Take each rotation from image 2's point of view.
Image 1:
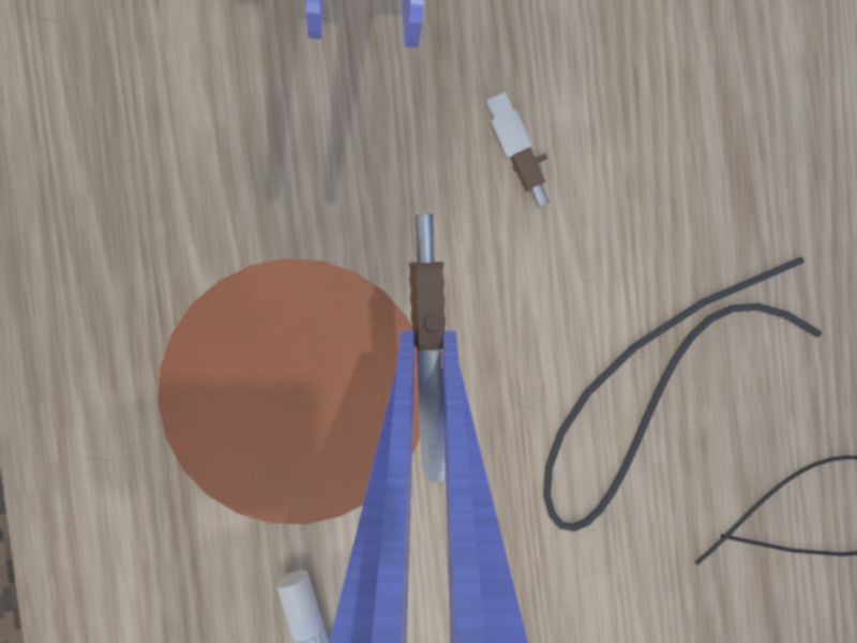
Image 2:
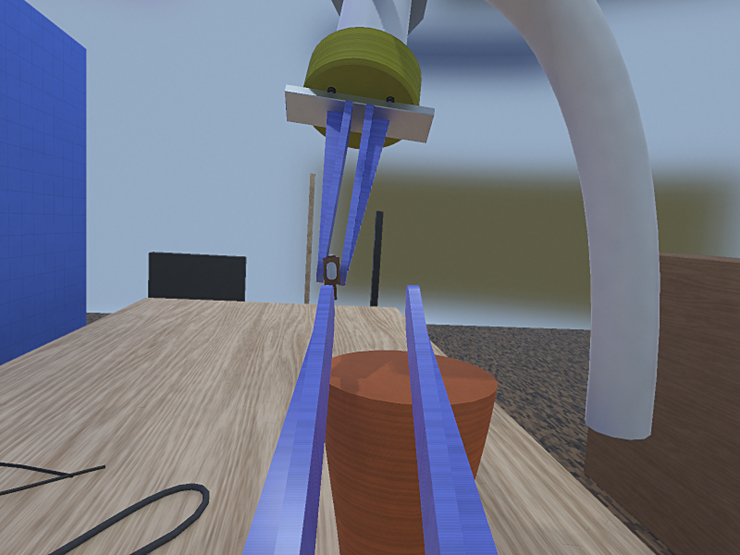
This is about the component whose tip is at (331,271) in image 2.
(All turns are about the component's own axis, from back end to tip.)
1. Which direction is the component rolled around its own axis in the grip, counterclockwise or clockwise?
Counterclockwise
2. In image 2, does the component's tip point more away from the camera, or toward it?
Toward
